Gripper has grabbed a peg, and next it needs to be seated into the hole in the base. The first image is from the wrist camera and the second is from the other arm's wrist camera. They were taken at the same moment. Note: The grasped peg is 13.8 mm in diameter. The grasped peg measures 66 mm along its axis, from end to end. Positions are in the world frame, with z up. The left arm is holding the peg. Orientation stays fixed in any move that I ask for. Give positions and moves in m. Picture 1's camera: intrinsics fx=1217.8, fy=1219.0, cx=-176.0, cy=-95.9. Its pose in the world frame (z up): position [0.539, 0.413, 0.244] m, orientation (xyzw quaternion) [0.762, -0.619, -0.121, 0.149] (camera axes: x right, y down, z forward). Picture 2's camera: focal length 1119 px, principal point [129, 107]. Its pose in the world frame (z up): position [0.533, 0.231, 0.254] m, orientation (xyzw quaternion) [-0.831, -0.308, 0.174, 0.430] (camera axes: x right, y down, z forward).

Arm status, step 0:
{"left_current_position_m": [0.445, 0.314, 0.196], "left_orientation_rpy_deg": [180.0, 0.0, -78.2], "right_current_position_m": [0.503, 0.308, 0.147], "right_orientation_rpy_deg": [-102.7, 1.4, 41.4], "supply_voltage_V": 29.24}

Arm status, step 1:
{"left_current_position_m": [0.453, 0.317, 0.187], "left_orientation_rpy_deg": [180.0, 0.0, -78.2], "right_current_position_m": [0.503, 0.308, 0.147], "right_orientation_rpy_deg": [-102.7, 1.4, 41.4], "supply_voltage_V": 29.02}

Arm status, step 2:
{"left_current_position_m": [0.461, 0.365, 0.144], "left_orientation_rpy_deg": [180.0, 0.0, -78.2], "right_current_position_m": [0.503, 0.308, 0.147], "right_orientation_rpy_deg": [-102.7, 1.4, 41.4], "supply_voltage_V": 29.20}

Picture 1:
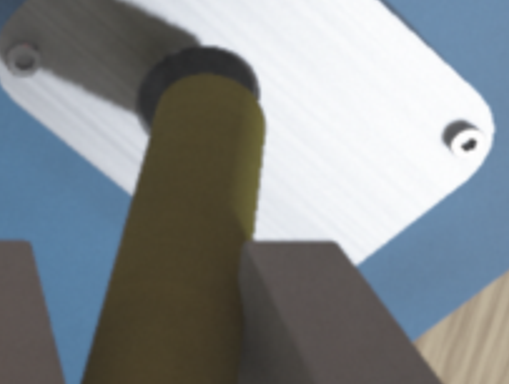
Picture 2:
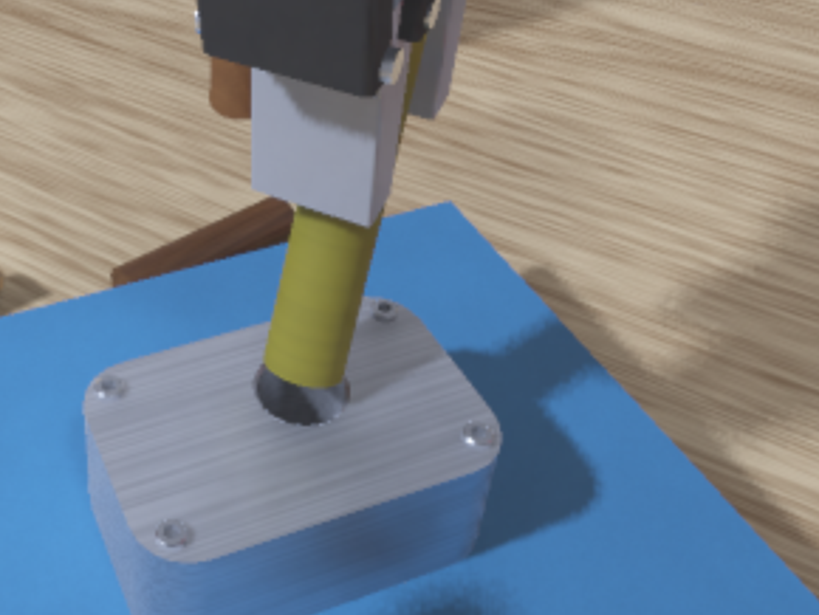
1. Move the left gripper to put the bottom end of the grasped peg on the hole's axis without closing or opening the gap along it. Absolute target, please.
[0.461, 0.365, 0.144]
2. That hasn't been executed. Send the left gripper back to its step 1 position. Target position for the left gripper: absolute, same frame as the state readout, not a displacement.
[0.453, 0.317, 0.187]
